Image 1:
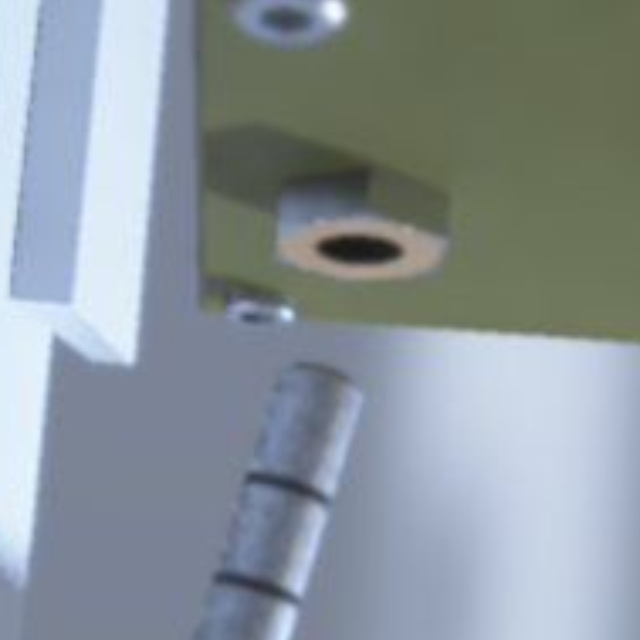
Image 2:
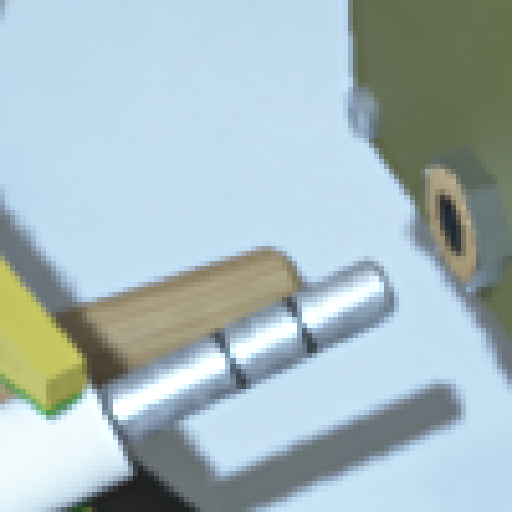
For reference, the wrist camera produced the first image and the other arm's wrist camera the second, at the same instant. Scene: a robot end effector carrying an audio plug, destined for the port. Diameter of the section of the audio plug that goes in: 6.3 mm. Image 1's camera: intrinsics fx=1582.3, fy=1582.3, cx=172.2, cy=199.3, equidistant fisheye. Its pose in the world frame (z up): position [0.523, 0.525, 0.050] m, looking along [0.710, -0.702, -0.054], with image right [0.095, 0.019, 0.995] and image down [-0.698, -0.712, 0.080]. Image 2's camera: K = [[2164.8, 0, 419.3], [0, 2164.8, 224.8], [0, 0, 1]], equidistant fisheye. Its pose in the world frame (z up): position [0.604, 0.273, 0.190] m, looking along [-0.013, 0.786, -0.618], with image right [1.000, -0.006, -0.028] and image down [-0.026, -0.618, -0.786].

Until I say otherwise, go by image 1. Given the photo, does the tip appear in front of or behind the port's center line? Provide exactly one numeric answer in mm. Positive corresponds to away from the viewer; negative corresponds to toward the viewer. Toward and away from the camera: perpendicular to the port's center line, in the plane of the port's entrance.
4
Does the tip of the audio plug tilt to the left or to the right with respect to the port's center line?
right
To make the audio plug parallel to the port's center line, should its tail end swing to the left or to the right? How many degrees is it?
13° right
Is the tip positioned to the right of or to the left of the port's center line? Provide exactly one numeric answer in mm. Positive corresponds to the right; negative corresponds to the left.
-2
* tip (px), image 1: (323, 373)
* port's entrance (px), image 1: (359, 249)
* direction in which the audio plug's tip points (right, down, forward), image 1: [0.31, -0.88, 0.36]
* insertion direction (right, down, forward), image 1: [0.09, -0.92, 0.38]
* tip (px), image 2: (387, 284)
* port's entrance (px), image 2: (450, 223)
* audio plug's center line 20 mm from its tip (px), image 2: (201, 374)
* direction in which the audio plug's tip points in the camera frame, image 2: [0.89, -0.43, 0.15]
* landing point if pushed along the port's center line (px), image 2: (467, 260)
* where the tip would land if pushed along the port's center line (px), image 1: (330, 266)
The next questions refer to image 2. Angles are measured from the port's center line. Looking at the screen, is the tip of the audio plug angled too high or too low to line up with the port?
Too high
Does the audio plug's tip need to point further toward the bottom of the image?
Yes
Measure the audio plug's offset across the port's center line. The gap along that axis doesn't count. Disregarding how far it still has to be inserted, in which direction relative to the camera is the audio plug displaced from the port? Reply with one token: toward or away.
toward
